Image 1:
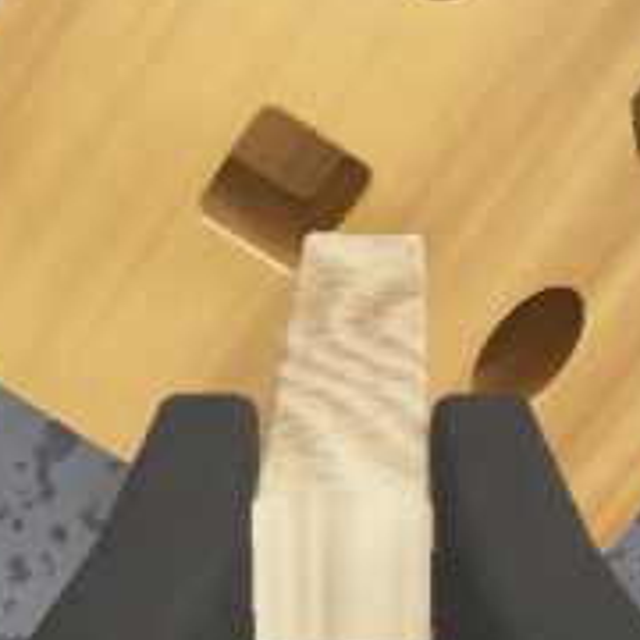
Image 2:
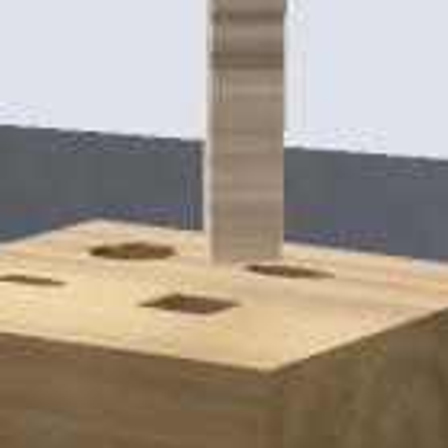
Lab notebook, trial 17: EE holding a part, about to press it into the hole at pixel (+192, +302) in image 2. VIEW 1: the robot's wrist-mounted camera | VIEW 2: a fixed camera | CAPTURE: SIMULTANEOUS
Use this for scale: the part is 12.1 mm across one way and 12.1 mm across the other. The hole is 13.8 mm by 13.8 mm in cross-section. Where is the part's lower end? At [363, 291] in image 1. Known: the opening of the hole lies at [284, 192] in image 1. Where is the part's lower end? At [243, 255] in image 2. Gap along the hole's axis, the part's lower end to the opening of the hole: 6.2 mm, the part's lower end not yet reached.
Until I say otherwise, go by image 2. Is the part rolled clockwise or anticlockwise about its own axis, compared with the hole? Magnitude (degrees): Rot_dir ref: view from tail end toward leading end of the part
34° anticlockwise
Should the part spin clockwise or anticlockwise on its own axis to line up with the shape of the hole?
Clockwise
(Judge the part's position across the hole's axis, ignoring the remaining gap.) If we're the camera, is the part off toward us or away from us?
away from us
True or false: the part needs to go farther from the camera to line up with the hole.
False
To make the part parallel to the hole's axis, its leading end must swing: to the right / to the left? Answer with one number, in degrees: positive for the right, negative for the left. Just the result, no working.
-1
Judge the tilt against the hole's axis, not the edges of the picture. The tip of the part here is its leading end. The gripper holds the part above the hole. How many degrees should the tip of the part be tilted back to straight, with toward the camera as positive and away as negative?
+2°
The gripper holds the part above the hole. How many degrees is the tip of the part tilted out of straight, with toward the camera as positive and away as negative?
-2°
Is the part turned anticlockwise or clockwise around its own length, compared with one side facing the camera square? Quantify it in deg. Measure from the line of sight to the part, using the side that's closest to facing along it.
3° anticlockwise
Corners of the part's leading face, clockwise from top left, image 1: [303, 233], [423, 234], [421, 347], [304, 346]
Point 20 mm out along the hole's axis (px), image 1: [277, 254]
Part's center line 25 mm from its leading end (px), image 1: [356, 384]
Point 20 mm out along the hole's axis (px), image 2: [194, 178]
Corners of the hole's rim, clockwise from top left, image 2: [132, 304], [178, 290], [250, 300], [206, 314]
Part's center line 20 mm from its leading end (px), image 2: [244, 131]
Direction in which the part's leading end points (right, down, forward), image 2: [0.01, 0.91, 0.41]
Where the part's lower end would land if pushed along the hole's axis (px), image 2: [242, 292]
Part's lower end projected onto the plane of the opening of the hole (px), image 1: [362, 270]
